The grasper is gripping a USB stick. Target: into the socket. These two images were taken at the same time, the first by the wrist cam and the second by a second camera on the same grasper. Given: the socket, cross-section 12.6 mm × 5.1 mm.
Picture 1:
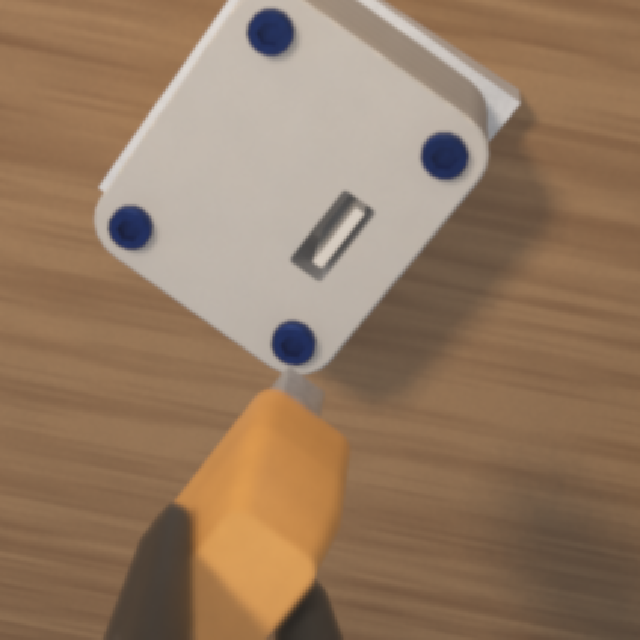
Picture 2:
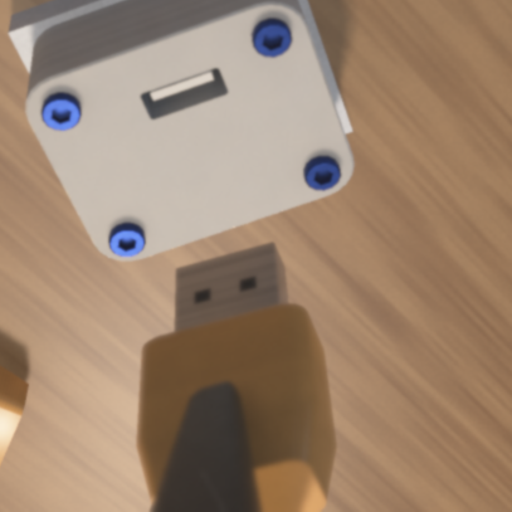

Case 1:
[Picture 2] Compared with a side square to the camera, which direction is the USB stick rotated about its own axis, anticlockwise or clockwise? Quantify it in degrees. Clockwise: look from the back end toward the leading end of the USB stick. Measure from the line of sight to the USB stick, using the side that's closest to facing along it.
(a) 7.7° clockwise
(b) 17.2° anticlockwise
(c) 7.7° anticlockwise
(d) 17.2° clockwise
b
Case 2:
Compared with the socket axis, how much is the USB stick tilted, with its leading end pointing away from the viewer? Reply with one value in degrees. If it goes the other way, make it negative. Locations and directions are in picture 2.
-2.8
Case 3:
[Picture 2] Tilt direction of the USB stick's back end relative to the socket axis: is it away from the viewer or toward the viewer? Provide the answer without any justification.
Away
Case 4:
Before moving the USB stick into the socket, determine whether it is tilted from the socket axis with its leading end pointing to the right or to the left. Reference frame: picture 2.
Right
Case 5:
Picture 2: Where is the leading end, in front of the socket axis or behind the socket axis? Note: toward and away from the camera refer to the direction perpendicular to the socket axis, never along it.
In front
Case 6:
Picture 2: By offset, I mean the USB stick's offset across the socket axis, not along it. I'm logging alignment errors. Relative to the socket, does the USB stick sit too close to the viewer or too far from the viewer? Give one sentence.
It sits too close to the viewer.
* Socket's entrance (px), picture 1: (332, 236)
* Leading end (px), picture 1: (272, 422)
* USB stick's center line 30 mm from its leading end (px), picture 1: (222, 605)
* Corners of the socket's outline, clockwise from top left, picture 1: (344, 188), (377, 212), (320, 283), (288, 260)
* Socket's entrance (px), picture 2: (184, 94)
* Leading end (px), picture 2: (230, 267)
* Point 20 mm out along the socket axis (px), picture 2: (194, 173)
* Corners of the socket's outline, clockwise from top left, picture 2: (138, 94), (218, 66), (229, 93), (151, 120)
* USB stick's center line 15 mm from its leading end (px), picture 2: (234, 370)
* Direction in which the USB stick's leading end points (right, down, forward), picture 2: [-0.03, -0.52, 0.85]
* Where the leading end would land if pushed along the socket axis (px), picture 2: (202, 86)
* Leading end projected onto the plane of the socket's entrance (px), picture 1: (320, 254)
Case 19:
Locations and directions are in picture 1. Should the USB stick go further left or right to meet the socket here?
right
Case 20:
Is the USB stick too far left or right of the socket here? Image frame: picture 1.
left
